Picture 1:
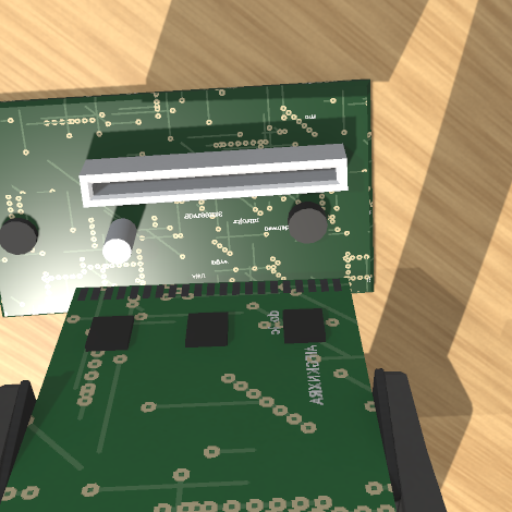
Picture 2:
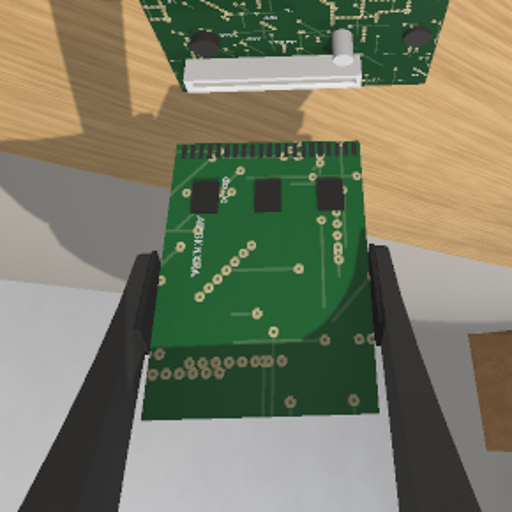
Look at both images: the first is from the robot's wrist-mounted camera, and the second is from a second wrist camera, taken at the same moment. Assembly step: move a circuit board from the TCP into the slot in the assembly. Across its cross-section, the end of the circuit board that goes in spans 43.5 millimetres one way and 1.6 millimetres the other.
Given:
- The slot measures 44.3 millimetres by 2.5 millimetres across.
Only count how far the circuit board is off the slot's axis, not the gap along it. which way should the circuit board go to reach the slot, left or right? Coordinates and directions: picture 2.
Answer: right

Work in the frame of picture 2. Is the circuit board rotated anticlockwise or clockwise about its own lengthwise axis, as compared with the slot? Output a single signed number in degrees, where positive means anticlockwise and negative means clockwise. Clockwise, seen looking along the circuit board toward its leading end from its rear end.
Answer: -2

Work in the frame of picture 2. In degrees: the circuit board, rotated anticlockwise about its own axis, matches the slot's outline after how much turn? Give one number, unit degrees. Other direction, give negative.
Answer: 2

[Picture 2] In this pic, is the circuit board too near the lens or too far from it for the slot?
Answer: Too near

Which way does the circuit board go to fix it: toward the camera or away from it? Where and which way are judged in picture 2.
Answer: Away from the camera, 8.1 mm.
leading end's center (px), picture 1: [213, 286]
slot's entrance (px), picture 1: [214, 183]
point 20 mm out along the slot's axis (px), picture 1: [210, 237]
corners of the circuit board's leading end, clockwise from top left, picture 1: [78, 286], [346, 277], [346, 285], [79, 295]
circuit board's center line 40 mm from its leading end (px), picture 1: [199, 474]
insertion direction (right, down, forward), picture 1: [-0.05, -0.32, 0.94]
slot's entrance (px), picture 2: [273, 84]
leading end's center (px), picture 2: [268, 143]
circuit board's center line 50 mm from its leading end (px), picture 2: [261, 387]
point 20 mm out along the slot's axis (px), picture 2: [271, 151]
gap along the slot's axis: 21.3 mm
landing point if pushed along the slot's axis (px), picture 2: [270, 68]
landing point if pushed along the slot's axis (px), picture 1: [217, 223]
